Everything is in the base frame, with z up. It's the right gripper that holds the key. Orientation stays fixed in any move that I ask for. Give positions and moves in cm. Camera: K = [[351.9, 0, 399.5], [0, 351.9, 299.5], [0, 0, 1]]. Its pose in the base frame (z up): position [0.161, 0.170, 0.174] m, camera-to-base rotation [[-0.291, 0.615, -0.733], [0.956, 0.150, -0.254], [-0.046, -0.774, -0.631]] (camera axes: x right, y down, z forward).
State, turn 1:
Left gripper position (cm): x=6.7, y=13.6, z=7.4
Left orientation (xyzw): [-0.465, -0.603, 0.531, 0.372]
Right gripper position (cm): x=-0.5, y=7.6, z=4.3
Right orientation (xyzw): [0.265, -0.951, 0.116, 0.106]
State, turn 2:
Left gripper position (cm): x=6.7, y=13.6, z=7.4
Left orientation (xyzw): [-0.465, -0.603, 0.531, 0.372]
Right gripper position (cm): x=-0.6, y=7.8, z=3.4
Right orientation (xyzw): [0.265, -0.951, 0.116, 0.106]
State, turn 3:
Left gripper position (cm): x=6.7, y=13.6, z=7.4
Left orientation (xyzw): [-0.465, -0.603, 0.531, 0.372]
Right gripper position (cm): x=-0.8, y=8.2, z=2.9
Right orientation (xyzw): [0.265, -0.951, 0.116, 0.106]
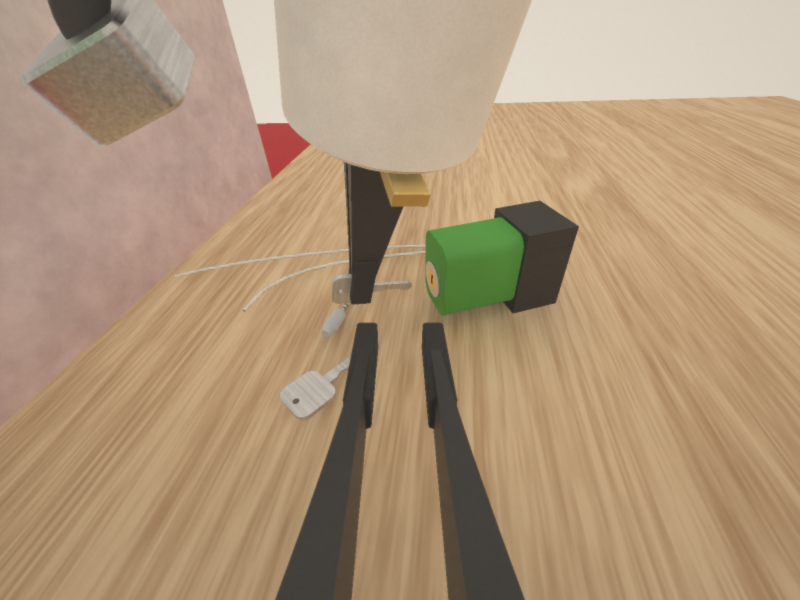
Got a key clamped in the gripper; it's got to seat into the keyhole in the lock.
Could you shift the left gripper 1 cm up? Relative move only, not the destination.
x=0.0, y=0.0, z=1.0
